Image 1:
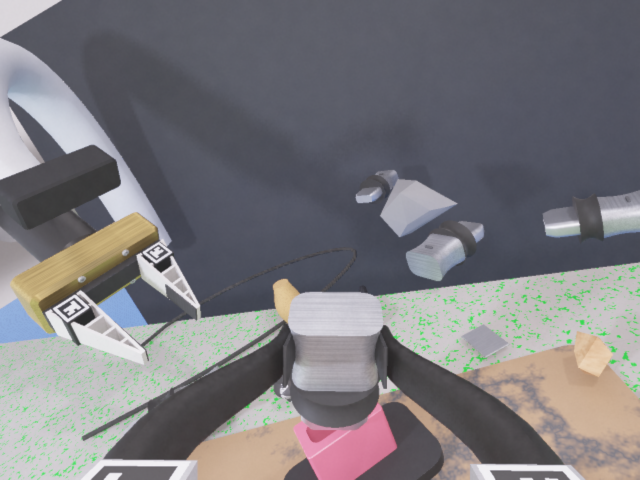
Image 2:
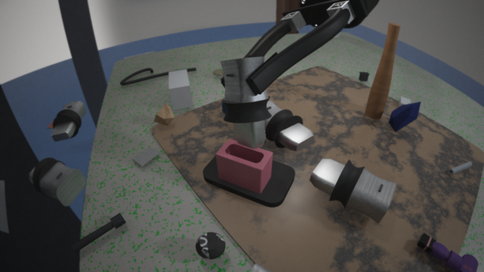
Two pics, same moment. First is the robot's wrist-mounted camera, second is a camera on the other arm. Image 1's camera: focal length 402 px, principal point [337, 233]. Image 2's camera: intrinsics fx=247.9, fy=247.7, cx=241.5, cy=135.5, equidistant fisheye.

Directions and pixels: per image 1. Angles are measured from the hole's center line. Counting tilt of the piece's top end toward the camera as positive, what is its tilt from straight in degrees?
15°
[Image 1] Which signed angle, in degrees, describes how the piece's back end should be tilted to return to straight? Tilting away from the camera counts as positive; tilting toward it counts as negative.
+15°
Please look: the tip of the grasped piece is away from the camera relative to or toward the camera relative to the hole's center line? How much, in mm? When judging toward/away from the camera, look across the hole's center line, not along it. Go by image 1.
toward, 6 mm
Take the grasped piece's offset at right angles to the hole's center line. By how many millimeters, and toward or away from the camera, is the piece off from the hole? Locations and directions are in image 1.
6 mm toward the camera.
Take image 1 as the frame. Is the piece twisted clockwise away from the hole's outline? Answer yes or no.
Yes
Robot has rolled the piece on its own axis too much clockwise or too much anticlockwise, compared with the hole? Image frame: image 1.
clockwise
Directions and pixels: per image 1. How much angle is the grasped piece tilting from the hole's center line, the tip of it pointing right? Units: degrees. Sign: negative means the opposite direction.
-15
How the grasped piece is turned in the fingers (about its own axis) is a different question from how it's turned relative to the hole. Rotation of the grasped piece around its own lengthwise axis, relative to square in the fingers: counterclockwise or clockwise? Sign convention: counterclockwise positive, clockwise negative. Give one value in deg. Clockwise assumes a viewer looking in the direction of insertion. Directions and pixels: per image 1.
0
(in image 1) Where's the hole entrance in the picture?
[336, 417]
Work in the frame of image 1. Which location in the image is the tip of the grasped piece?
[334, 420]
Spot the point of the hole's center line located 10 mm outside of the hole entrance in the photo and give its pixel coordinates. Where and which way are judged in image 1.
[330, 403]
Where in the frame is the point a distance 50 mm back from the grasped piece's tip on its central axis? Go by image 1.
[335, 347]
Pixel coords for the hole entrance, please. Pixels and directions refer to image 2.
[244, 153]
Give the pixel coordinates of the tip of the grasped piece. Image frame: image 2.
[249, 144]
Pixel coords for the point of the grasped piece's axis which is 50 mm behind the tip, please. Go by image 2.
[244, 83]
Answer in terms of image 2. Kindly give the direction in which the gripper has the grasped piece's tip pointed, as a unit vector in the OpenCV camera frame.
[0.10, 0.95, 0.29]
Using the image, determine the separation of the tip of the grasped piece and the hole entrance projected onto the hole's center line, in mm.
6 mm
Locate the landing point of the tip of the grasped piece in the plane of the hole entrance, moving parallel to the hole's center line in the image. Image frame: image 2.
[249, 149]
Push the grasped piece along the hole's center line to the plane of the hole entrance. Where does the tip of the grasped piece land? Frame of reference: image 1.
[338, 428]
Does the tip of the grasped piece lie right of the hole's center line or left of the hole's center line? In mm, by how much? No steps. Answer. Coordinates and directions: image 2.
right, 5 mm
